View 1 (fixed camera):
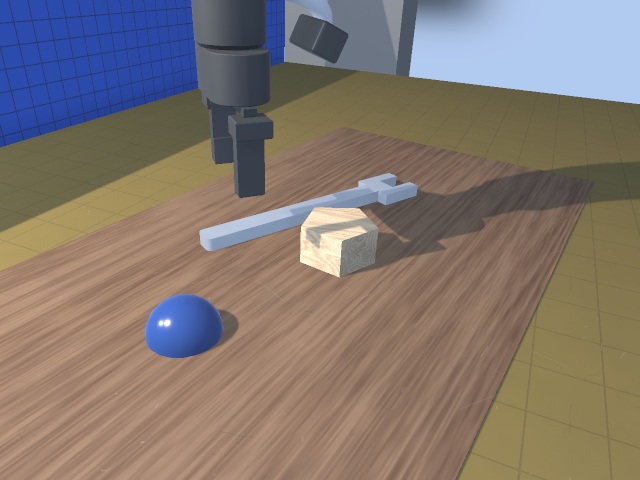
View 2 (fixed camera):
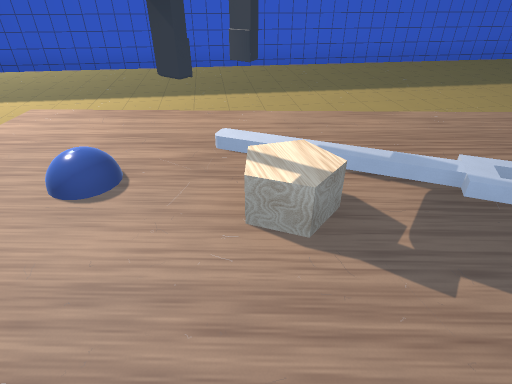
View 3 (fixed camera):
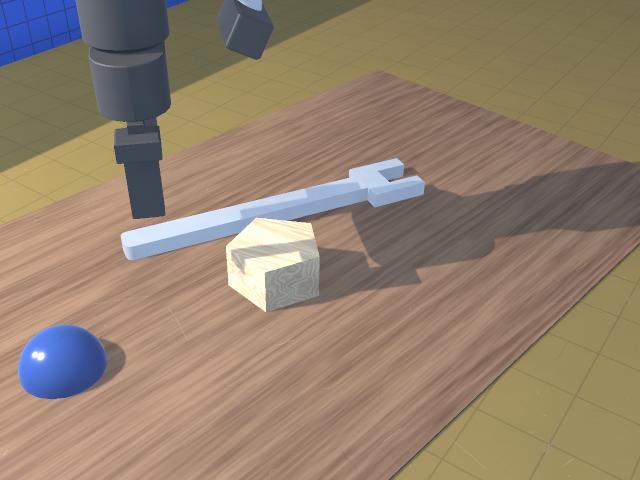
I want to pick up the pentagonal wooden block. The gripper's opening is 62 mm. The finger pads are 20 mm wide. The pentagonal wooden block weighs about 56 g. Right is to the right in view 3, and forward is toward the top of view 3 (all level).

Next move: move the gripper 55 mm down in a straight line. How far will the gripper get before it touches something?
All the way
